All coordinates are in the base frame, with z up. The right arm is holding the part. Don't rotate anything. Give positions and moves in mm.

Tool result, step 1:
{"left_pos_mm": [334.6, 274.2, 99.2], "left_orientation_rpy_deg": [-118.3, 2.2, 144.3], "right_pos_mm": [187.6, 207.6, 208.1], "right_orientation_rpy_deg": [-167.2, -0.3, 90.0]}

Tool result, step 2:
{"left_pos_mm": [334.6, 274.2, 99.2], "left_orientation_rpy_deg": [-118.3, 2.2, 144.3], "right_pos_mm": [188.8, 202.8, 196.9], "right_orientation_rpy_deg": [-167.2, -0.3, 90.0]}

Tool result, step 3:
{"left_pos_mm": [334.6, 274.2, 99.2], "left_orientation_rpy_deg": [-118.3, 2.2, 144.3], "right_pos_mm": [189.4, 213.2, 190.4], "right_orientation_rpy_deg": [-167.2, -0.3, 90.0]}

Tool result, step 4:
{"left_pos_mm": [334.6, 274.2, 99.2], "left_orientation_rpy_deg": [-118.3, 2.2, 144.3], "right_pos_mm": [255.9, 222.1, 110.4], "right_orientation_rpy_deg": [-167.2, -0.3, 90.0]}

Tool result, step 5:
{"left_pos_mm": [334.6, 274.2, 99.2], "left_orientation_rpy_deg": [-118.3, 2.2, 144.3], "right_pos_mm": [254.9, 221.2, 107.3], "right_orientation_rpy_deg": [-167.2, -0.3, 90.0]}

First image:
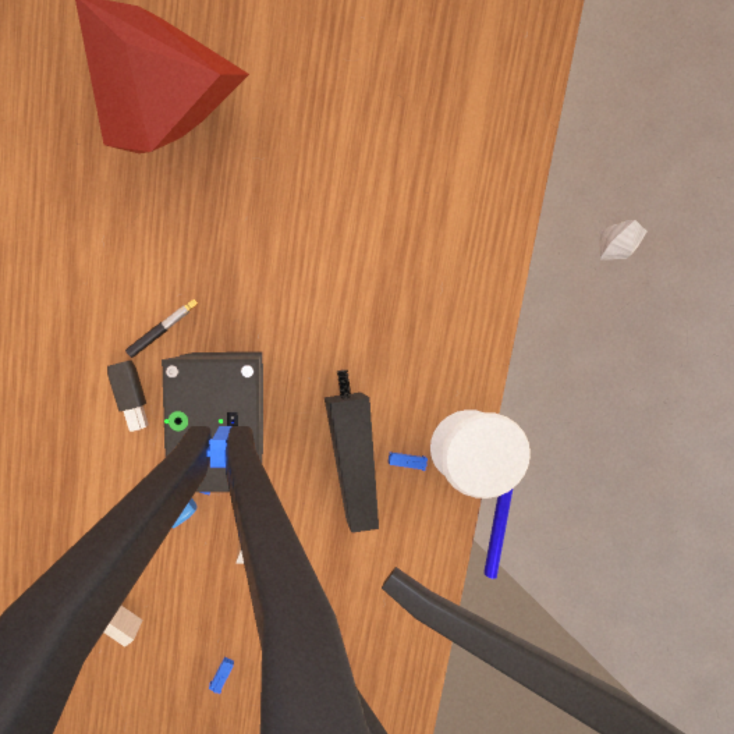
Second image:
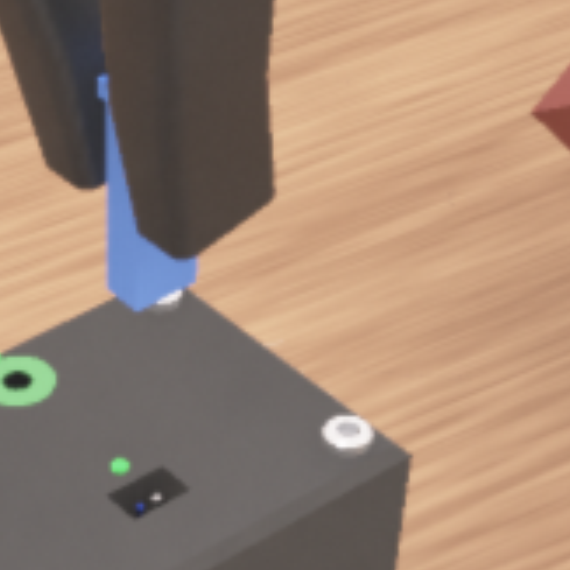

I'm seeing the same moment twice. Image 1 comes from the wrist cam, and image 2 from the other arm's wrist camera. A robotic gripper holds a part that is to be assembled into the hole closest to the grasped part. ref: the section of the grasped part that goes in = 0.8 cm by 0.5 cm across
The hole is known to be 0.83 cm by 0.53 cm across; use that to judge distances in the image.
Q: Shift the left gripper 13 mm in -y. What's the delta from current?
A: [0.0, -13.0, 0.0]
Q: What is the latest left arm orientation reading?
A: [-118.3, 2.2, 144.3]
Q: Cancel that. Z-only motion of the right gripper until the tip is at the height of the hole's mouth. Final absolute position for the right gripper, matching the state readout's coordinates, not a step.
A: [254.9, 221.2, 78.2]
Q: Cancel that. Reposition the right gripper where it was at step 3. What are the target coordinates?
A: [189.4, 213.2, 190.4]
